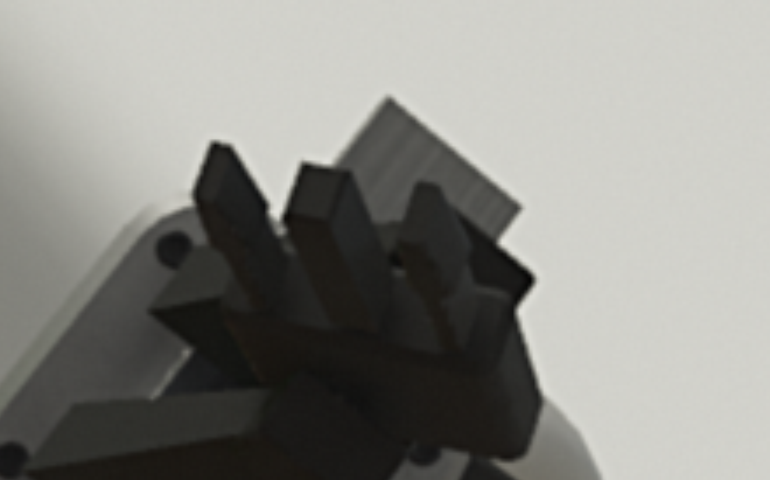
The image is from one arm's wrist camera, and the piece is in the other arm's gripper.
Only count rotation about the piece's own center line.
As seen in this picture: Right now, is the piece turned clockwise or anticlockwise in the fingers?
Anticlockwise
